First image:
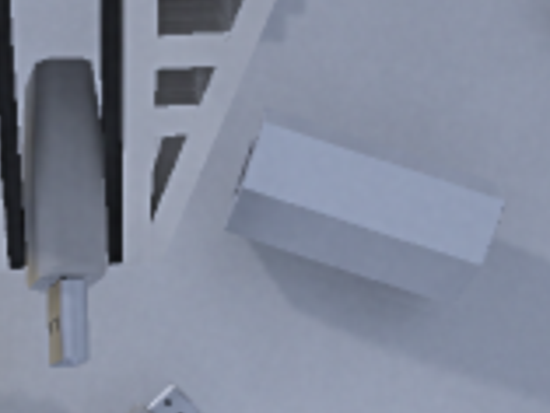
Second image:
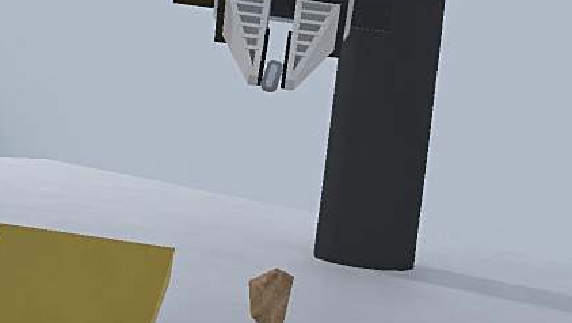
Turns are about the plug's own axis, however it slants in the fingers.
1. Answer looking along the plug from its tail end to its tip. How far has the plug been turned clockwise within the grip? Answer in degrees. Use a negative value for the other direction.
-10
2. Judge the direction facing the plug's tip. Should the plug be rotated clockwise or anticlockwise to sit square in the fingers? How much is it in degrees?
10° anticlockwise
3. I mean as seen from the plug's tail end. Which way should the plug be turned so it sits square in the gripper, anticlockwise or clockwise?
Clockwise
